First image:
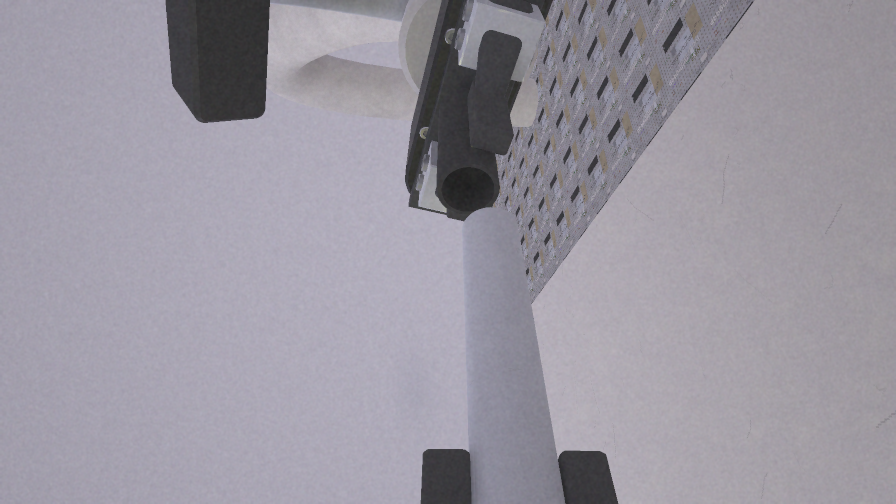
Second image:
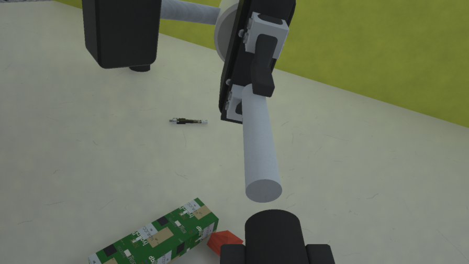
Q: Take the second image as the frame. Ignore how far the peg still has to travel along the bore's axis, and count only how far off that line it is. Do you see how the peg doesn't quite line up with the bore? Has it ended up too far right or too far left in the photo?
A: It's ended up too far left.
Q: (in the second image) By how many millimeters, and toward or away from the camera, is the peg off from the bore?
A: 4 mm away from the camera.
